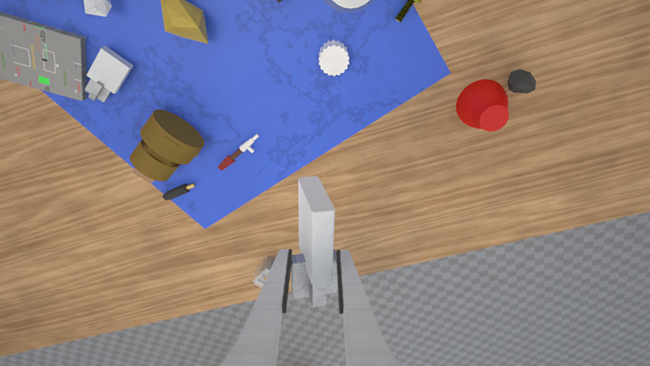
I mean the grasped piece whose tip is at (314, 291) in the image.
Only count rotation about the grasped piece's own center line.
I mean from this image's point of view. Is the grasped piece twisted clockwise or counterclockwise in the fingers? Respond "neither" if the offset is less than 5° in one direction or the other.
counterclockwise
